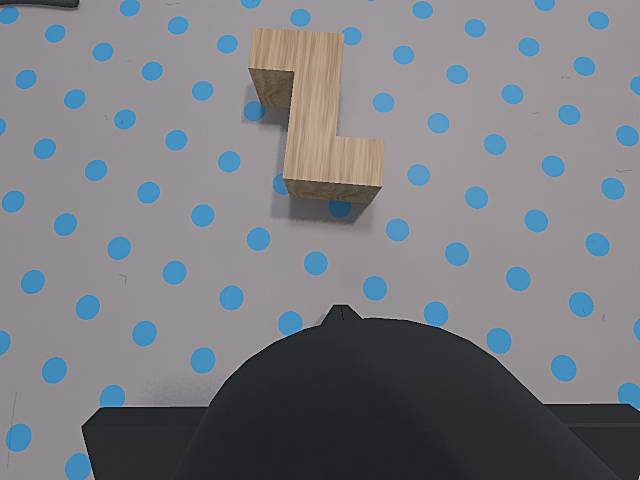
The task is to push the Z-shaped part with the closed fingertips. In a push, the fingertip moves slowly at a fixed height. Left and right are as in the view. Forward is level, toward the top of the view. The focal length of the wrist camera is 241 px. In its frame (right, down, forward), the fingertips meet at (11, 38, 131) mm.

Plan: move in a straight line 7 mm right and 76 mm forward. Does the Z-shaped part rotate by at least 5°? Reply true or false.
true

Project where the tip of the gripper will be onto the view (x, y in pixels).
(351, 177)

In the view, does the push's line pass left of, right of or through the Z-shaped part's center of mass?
Right of it
